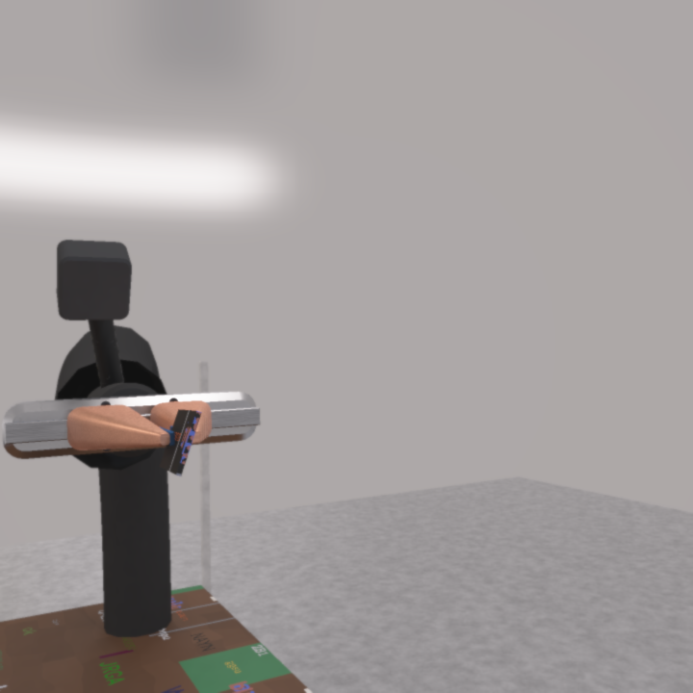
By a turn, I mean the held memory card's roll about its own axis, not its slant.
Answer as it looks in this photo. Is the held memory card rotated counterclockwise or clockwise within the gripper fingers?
clockwise
